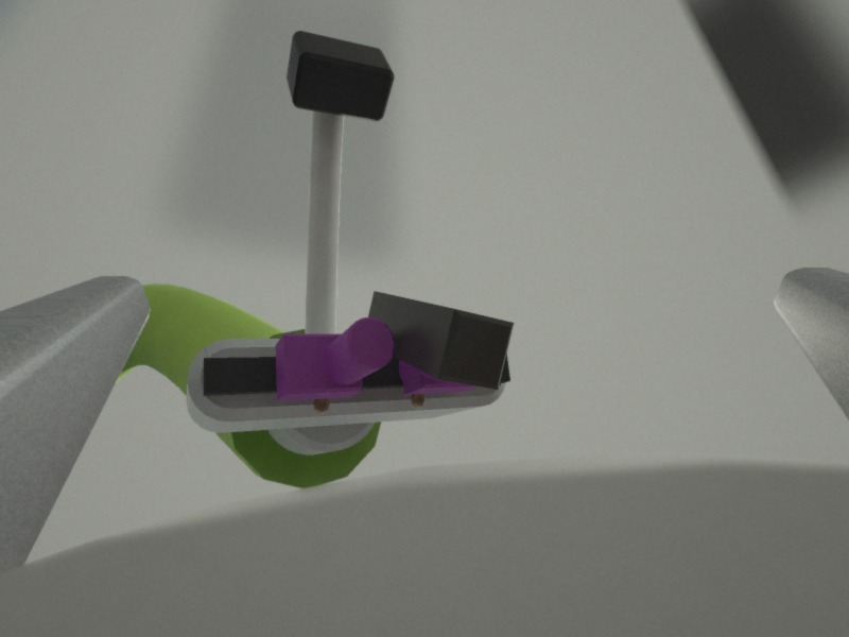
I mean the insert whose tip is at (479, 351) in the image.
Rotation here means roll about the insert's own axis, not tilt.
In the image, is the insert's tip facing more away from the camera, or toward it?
Toward
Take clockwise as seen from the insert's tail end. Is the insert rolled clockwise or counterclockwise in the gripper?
Counterclockwise
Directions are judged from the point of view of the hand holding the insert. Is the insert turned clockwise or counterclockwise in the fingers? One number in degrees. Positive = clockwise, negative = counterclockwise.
-11
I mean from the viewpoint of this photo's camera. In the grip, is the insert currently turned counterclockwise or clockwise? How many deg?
11° clockwise
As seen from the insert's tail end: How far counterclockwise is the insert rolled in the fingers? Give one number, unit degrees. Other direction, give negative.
11
